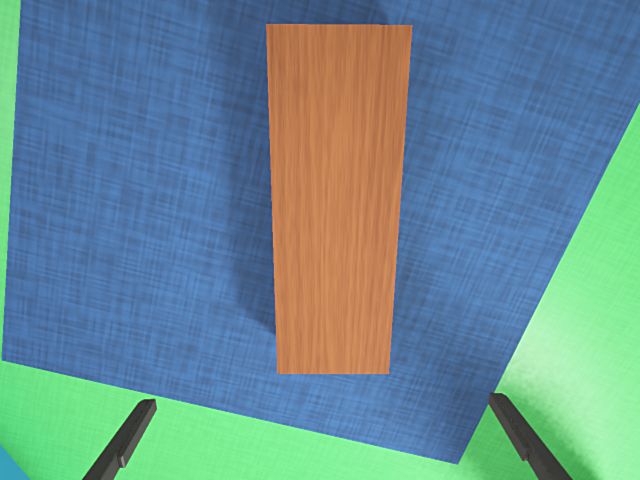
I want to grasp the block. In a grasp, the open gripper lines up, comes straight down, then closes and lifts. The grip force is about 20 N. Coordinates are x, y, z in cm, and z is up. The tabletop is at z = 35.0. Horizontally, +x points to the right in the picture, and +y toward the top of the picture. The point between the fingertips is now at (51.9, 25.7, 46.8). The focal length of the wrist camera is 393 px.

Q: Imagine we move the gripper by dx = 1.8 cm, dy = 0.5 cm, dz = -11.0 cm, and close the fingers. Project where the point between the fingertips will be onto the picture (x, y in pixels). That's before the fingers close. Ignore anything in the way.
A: (351, 259)

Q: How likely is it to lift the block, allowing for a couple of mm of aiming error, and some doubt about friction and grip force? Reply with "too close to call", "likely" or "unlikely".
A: likely
